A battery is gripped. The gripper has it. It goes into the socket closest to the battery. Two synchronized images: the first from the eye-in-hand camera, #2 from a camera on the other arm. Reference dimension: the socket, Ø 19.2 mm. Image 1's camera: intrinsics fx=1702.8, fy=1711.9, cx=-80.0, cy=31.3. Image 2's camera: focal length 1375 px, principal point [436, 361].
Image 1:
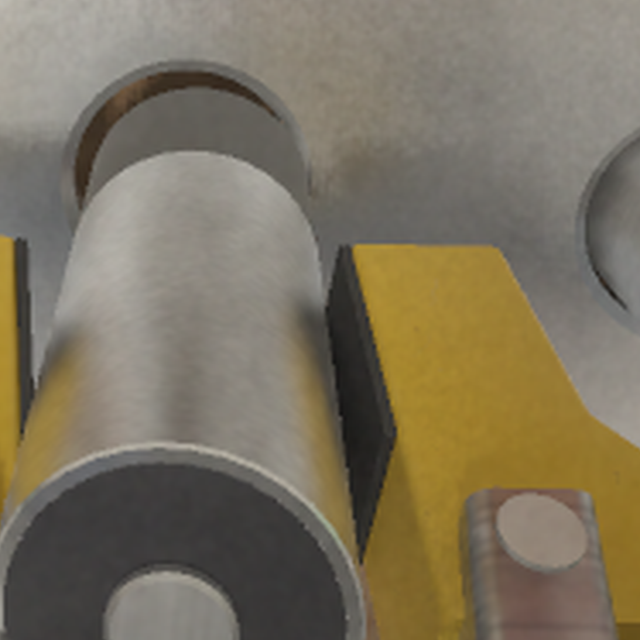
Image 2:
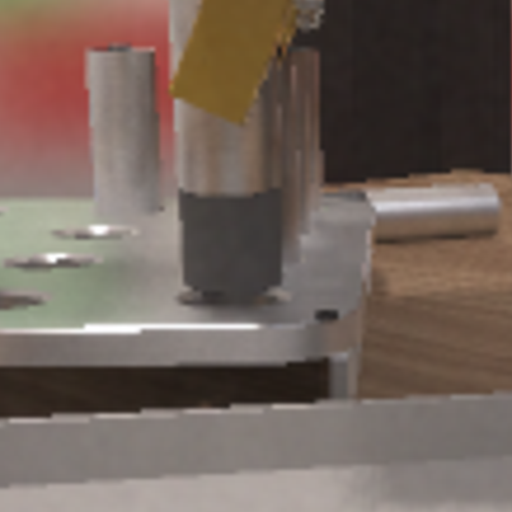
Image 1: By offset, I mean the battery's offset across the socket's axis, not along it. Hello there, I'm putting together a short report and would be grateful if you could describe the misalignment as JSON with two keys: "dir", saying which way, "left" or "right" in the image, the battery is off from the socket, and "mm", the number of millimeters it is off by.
{"dir": "right", "mm": 1}
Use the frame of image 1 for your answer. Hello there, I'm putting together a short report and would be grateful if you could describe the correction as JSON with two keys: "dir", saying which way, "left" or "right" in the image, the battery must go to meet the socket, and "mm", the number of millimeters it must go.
{"dir": "left", "mm": 1}
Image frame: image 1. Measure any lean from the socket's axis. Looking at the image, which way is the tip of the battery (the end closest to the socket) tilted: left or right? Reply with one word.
right
